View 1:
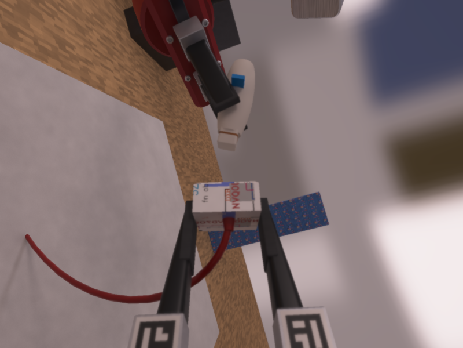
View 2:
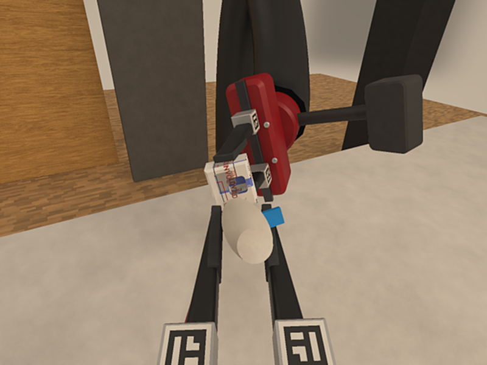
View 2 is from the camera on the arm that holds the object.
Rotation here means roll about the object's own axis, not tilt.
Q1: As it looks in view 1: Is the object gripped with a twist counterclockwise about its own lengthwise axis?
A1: No
